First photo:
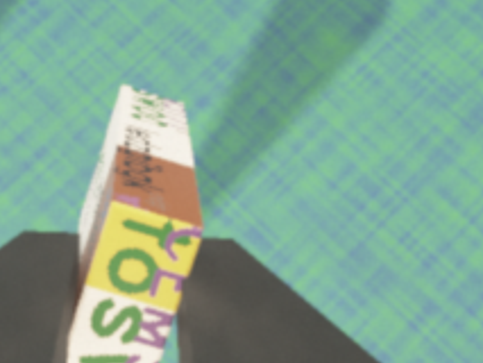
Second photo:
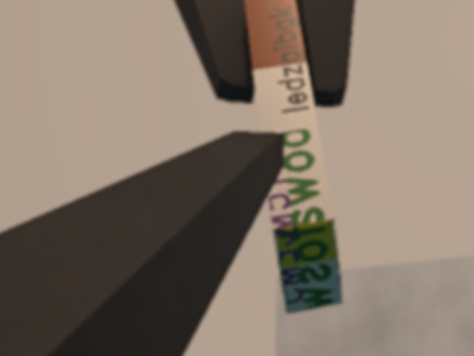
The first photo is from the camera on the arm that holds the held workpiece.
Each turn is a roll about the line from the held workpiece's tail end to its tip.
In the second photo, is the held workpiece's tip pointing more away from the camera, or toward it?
toward
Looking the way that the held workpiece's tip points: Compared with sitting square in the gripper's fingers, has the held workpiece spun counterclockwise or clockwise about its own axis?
clockwise
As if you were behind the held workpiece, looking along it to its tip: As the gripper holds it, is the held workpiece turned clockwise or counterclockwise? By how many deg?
15° clockwise
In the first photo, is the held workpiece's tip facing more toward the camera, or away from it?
away
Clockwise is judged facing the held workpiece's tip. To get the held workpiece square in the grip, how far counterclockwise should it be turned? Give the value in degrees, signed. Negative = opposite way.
-15
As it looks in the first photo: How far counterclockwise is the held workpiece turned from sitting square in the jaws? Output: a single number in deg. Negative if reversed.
-15
